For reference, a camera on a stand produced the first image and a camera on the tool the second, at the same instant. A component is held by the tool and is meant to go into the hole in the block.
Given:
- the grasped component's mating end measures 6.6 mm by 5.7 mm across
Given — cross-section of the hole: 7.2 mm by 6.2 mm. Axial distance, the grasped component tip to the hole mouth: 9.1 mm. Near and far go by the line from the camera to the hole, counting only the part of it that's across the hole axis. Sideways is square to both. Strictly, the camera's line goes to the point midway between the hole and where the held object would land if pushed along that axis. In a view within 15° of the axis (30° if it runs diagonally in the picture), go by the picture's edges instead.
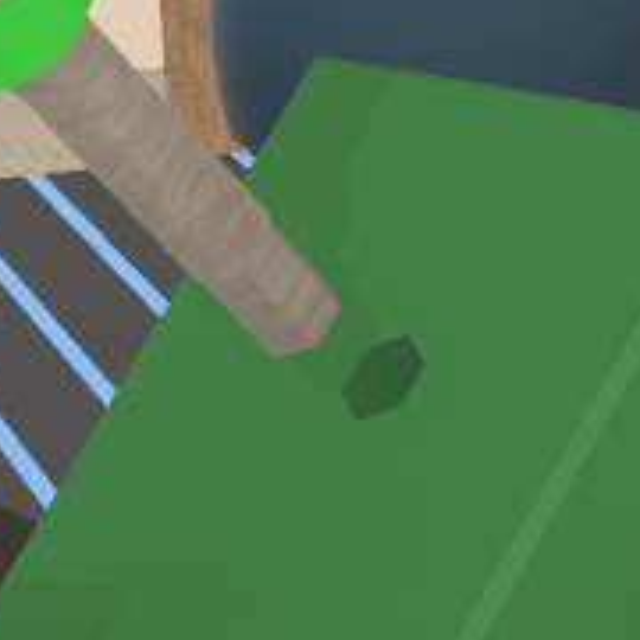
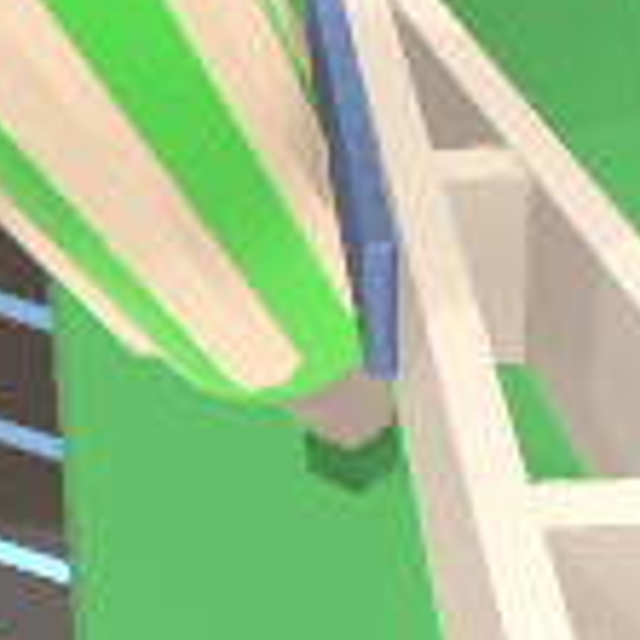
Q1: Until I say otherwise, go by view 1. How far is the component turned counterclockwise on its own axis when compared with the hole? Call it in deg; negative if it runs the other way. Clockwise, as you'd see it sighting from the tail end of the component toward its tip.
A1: -1
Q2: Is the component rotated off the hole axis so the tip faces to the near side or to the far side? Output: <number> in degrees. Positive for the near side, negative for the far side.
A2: -6
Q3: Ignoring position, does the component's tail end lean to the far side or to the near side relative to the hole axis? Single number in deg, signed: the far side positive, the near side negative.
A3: -6
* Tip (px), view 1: [301, 321]
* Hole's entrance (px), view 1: [382, 377]
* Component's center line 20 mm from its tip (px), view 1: [150, 159]
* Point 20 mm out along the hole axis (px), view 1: [216, 218]
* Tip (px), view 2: [346, 402]
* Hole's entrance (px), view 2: [351, 443]
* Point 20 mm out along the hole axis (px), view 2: [346, 386]
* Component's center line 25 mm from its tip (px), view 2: [290, 323]
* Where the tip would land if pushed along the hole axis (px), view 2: [348, 427]
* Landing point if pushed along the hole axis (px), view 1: [375, 391]
